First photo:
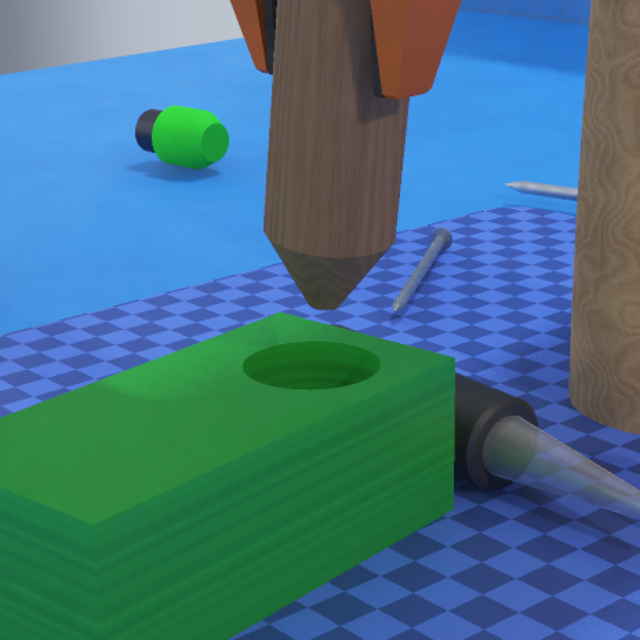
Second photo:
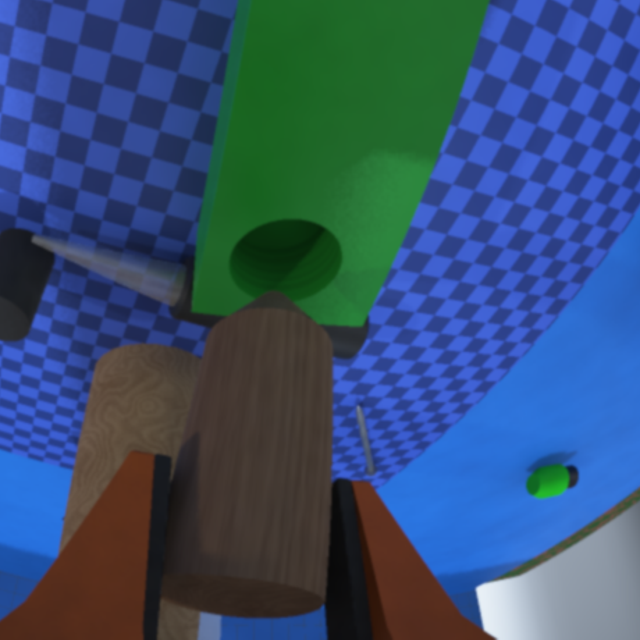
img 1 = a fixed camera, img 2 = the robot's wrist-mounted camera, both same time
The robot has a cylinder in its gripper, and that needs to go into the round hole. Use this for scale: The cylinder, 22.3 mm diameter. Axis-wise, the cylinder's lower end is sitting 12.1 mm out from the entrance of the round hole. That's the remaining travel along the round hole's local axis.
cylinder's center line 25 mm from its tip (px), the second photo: (262, 405)
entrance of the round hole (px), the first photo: (311, 364)
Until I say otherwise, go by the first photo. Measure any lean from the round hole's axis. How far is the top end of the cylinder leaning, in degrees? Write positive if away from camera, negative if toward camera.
-6°
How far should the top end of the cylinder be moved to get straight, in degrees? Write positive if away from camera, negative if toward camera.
+6°
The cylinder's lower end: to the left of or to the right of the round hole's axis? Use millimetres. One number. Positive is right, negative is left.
+2
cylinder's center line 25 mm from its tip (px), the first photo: (334, 166)
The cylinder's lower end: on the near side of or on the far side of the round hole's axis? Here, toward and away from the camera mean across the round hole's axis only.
near side
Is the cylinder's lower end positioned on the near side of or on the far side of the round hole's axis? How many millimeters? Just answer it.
3 mm to the near side
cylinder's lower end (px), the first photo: (323, 304)
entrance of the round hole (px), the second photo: (286, 263)
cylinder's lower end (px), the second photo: (274, 300)
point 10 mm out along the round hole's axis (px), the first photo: (310, 310)
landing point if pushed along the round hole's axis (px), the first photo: (324, 370)
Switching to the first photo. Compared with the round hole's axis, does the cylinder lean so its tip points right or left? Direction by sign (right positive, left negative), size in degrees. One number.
-5
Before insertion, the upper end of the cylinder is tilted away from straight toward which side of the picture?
Right
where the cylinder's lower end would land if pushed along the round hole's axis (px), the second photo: (270, 259)
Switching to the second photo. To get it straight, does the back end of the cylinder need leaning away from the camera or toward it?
Away from the camera
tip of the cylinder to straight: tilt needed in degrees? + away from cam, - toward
-4°
